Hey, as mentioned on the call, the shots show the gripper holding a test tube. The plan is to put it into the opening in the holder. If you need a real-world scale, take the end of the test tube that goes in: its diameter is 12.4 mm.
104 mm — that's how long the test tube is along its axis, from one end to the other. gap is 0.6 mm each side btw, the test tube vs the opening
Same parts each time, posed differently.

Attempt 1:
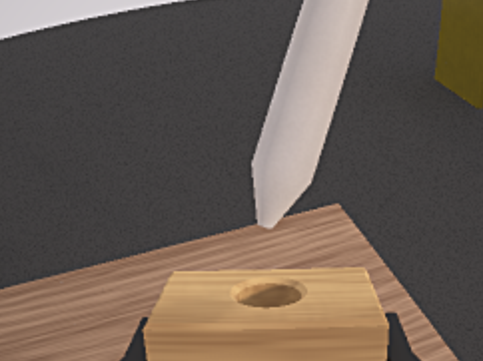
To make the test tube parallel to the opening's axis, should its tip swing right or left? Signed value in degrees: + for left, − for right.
-19

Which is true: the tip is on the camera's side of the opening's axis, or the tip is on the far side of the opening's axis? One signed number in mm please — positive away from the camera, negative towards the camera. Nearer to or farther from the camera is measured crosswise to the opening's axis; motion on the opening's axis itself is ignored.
+1.8

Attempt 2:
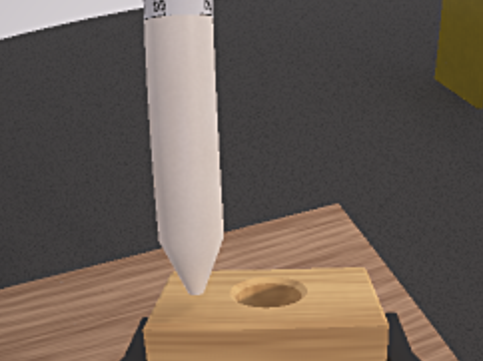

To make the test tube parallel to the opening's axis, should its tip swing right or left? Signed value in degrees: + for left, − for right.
0

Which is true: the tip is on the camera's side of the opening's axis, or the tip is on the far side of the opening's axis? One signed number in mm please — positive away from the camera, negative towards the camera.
-4.5

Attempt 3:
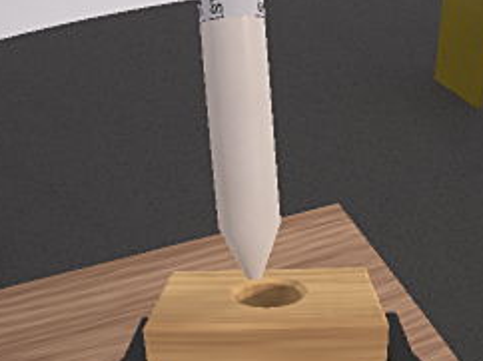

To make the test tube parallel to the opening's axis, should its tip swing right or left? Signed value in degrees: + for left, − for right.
+3

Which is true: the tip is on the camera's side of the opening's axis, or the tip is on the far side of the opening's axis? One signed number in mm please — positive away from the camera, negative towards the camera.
+1.6

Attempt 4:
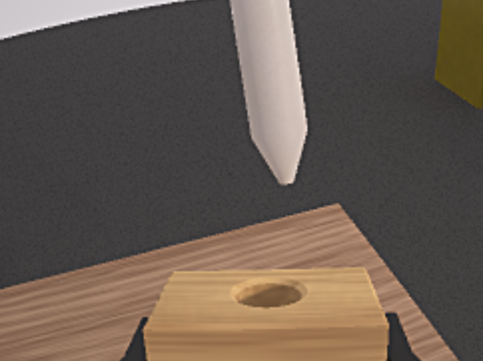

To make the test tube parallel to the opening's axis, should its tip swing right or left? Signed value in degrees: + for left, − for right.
+7

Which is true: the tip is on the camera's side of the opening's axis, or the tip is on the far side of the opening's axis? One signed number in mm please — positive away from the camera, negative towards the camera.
+15.6

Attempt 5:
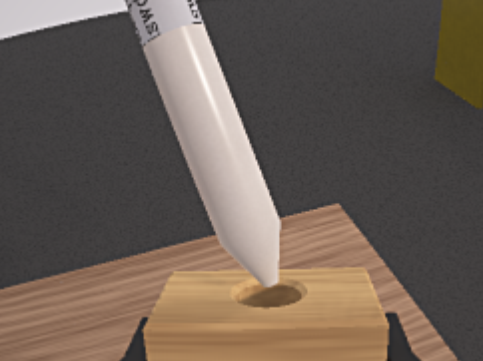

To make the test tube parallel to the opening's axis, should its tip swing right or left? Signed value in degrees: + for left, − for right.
+19

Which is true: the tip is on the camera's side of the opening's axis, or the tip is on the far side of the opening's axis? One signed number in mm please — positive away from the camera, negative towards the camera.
-3.2

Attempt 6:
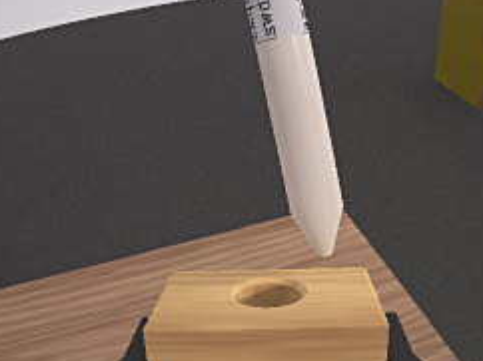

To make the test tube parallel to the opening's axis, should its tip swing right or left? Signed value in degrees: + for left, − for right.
+10

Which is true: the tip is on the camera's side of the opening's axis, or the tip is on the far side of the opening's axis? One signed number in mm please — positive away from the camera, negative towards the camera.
+20.7

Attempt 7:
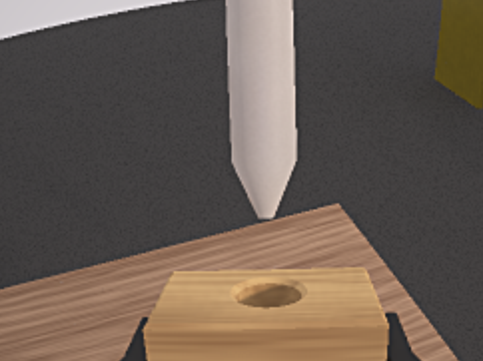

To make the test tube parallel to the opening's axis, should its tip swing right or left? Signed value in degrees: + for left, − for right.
0

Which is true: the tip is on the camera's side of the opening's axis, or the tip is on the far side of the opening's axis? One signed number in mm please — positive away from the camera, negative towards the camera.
0.0

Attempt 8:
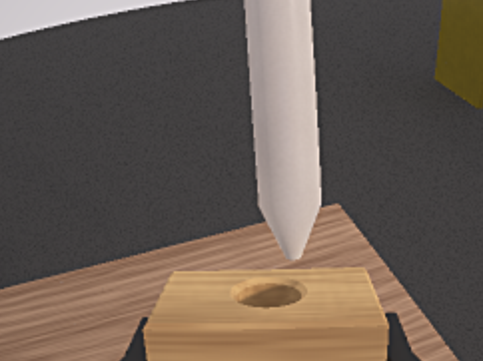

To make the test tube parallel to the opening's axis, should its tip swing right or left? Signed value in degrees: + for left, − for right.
+2

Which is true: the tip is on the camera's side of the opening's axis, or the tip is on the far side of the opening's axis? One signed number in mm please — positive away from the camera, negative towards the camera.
+1.3
